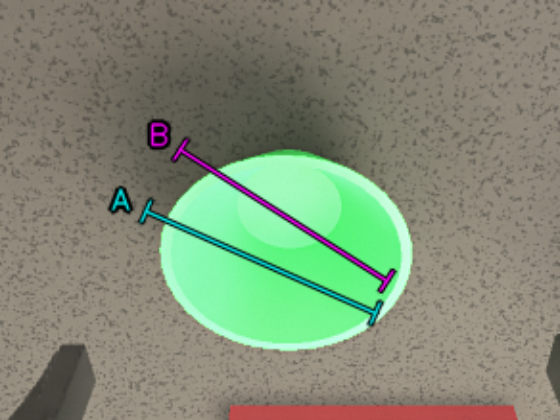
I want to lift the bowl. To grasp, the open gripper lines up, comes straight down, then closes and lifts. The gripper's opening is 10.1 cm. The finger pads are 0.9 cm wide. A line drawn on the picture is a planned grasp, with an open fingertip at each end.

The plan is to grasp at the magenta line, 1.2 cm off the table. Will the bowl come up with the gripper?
Yes.
